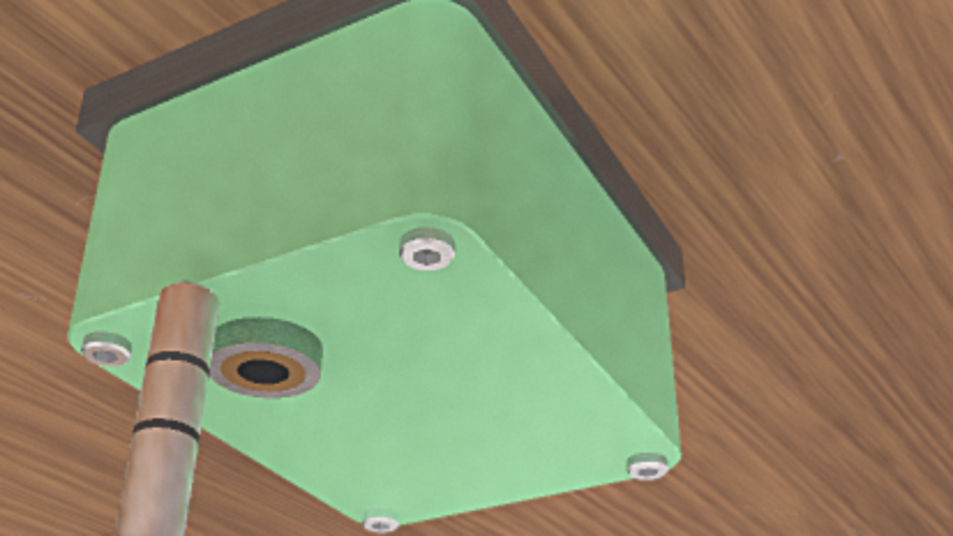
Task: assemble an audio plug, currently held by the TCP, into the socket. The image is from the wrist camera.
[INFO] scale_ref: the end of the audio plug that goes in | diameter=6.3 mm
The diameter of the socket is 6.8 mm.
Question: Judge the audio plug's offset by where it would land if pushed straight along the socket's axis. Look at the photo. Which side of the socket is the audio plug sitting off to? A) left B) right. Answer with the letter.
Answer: A
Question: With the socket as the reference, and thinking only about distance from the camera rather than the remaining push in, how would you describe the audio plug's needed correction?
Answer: Further from the camera
